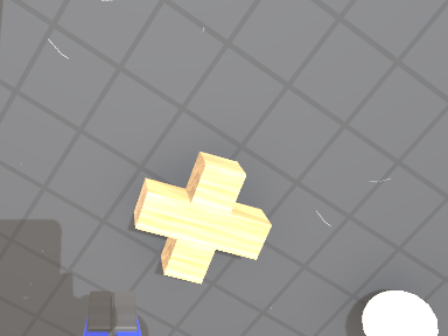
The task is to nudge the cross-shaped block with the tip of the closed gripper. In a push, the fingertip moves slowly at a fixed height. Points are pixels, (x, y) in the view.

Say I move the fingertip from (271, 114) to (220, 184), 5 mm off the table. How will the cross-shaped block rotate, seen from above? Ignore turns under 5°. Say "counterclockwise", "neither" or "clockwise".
neither

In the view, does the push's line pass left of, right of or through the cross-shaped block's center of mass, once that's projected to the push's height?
Through it

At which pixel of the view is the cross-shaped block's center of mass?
(200, 218)

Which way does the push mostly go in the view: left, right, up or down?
down
